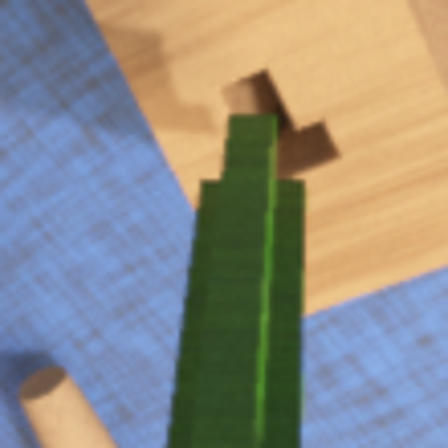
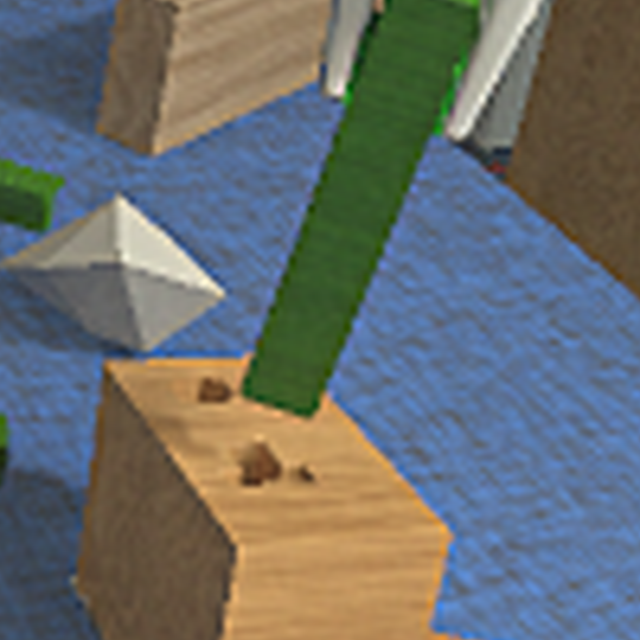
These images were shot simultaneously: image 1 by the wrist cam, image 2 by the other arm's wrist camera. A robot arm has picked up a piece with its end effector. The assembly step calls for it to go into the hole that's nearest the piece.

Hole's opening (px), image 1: (265, 128)
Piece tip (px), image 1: (252, 158)
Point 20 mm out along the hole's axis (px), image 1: (233, 176)
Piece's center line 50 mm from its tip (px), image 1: (230, 438)
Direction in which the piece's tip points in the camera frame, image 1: [0.00, -0.68, 0.73]
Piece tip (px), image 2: (279, 386)
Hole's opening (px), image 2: (258, 461)
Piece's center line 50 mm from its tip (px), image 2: (368, 161)
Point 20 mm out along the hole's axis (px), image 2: (275, 362)
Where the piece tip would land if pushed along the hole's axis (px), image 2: (266, 461)
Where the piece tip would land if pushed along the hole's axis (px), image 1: (275, 123)
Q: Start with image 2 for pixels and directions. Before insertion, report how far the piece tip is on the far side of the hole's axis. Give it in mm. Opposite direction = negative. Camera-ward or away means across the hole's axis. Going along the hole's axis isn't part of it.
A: 0.9
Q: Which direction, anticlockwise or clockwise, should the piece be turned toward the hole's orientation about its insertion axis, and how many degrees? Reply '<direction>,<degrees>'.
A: anticlockwise,26
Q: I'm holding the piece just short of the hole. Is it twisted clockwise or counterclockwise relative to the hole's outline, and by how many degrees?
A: Clockwise, 26 degrees.
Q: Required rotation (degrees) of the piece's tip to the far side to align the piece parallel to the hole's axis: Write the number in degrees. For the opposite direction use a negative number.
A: -14
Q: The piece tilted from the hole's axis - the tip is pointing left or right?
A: Left
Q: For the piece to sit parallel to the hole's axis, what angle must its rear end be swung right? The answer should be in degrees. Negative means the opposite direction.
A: -10
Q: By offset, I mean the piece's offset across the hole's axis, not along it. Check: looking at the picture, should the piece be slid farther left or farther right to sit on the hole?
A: Farther left
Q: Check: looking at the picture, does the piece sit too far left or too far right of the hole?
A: Too far right
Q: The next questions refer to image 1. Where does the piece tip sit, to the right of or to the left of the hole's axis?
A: Right
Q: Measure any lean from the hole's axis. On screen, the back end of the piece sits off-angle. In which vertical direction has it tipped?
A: Down
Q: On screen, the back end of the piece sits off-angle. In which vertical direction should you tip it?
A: Up
